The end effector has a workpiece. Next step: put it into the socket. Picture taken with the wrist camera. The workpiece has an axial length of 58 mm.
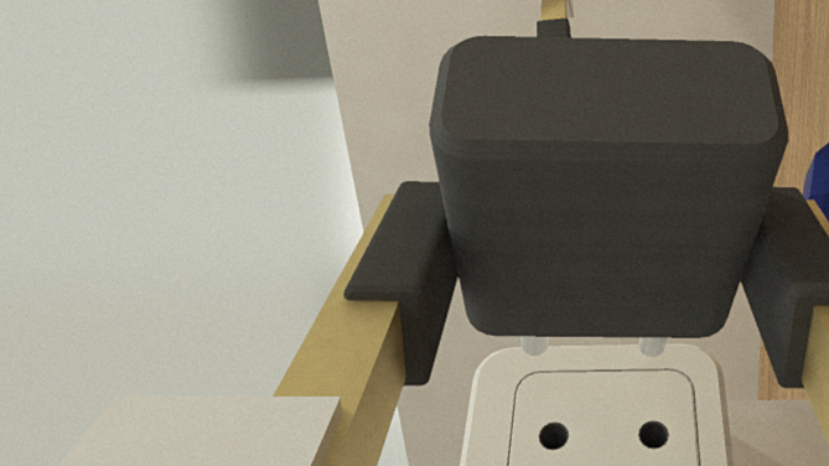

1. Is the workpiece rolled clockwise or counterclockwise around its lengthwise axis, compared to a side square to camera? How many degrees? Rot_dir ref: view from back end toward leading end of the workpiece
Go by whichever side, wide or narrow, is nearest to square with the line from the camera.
counterclockwise, 4 degrees
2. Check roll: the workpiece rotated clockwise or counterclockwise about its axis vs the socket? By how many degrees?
counterclockwise, 1 degree
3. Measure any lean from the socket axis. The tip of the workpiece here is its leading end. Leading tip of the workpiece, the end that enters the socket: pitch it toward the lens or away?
Toward the lens
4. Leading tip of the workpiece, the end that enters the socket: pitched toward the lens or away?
Away
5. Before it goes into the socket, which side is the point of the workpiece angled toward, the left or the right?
It's angled toward the left.
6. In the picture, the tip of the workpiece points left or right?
left
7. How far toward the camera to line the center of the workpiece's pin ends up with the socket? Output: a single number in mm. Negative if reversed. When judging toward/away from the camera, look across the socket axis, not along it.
-0.1
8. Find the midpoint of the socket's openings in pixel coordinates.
(603, 435)
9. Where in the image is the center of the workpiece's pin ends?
(593, 345)
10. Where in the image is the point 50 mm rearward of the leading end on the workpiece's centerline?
(606, 139)
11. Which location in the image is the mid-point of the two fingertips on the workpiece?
(600, 224)
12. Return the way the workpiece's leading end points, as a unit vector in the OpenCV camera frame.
[-0.03, 0.62, 0.78]
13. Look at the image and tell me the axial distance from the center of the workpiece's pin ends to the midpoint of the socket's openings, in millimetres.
30.0 mm
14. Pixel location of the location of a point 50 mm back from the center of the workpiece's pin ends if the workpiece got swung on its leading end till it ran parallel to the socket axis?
(566, 102)
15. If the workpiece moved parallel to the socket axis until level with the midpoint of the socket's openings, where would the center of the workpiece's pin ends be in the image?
(603, 435)
